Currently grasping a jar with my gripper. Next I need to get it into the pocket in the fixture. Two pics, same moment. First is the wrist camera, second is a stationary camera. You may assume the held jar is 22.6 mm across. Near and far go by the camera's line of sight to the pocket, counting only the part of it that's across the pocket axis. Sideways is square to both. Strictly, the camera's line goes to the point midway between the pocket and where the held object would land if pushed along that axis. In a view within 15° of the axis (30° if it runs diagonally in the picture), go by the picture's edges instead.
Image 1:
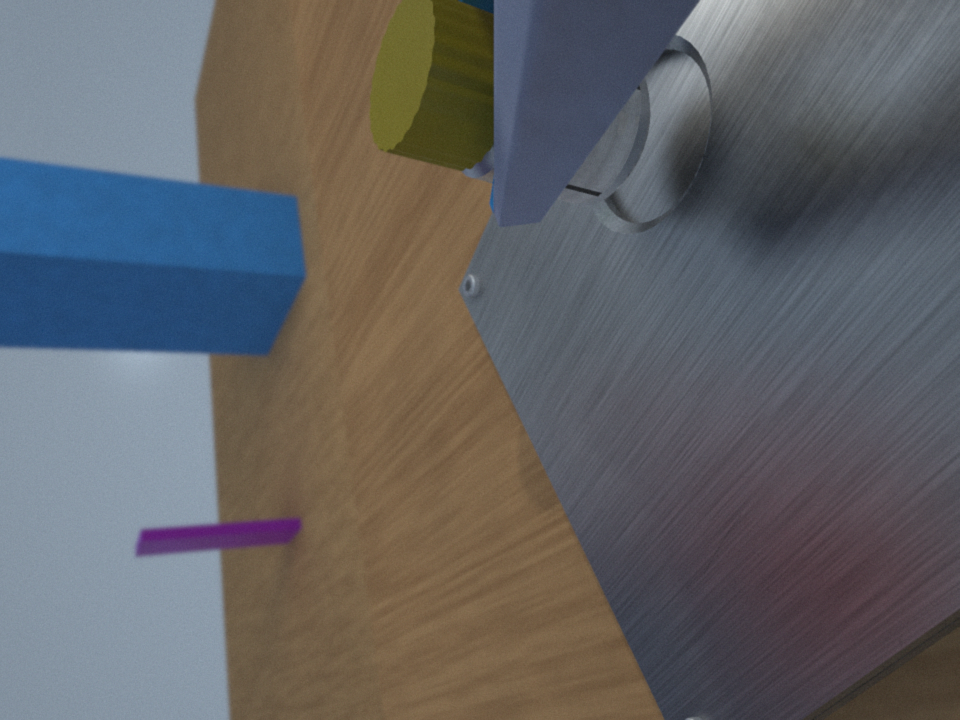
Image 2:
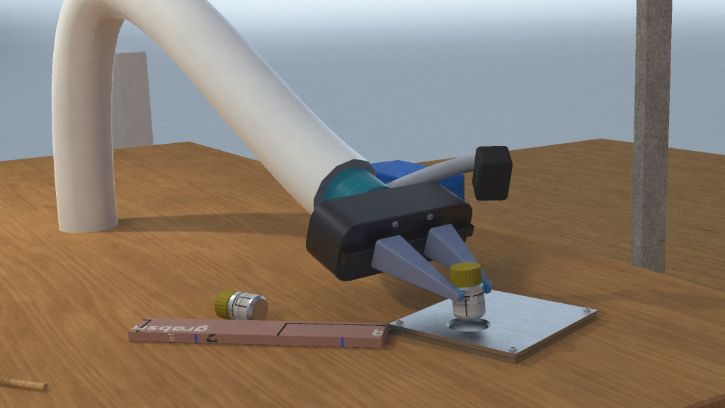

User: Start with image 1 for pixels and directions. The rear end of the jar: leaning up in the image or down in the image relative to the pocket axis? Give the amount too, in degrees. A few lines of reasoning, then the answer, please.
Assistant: Leading end at (609, 136)
30 mm back along its center line: (440, 84)
If it were straight, that would be at (438, 99)
The difference has a component of 15.9 px up in the image
At about 7.58 px/mm, that's 15.9 / 7.58 = 2.1 mm
Its rear end leans asin(2.1 / 30) = 4° that way, so its leading end points down in the image
Answer: Up, 4 degrees

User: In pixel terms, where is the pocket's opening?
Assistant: (639, 136)

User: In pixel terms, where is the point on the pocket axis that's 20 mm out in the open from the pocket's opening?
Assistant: (535, 113)

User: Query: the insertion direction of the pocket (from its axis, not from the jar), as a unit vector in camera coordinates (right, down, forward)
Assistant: [0.88, 0.03, 0.48]

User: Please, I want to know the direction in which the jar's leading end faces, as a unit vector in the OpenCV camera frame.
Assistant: [0.87, 0.10, 0.49]

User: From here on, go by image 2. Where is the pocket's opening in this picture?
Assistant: (468, 324)

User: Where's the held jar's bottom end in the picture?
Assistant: (469, 315)

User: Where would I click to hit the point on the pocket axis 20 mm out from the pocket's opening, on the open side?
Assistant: (468, 297)

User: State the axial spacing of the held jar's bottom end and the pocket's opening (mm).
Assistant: 6.1 mm

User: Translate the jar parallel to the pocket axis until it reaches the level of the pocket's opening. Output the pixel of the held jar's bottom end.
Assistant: (469, 324)

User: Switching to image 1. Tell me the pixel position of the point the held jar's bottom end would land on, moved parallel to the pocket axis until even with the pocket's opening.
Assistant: (639, 142)
